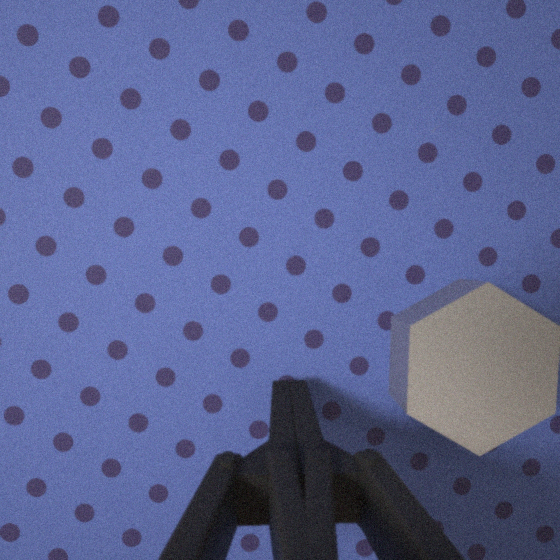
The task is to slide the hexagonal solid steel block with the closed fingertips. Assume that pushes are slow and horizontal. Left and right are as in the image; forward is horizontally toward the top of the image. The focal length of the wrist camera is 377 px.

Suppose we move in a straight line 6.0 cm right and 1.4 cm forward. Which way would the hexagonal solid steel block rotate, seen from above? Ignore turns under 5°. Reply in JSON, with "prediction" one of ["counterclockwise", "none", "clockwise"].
{"prediction": "none"}

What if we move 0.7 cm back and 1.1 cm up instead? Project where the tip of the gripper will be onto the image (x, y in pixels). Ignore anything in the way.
(290, 429)
